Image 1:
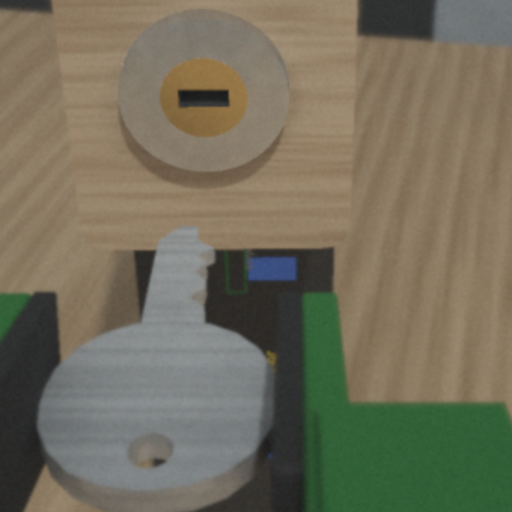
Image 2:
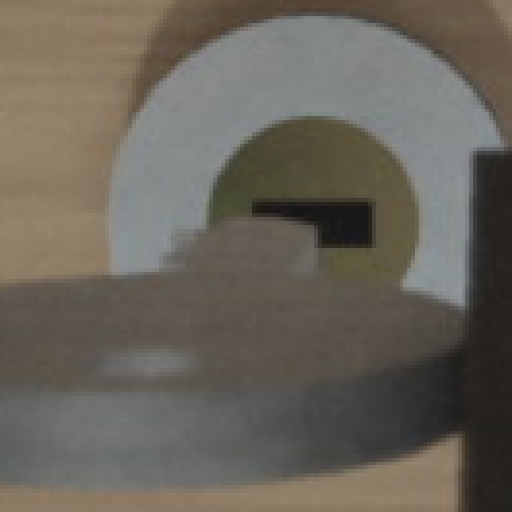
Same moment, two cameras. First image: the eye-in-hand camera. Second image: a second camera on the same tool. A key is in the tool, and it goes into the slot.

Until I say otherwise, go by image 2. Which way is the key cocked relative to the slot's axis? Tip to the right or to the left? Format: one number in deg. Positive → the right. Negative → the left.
-1
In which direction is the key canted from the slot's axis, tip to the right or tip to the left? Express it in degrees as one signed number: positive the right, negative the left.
-1
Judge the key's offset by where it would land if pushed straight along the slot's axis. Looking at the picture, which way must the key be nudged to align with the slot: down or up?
Down
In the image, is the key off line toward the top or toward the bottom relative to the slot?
Toward the top
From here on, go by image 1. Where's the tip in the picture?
(190, 233)
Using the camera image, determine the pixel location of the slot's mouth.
(203, 98)
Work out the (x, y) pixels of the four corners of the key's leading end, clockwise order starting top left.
(181, 225), (198, 225), (198, 240), (182, 240)
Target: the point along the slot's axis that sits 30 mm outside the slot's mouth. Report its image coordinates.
(186, 212)
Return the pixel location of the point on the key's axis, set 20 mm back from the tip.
(171, 344)
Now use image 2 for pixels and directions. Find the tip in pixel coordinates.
(251, 239)
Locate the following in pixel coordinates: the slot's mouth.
(313, 223)
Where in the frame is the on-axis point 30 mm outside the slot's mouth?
(250, 321)
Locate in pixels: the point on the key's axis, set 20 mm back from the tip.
(198, 320)
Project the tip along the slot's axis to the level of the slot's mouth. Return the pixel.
(311, 161)
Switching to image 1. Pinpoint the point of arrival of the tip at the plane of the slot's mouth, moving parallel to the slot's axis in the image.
(205, 121)
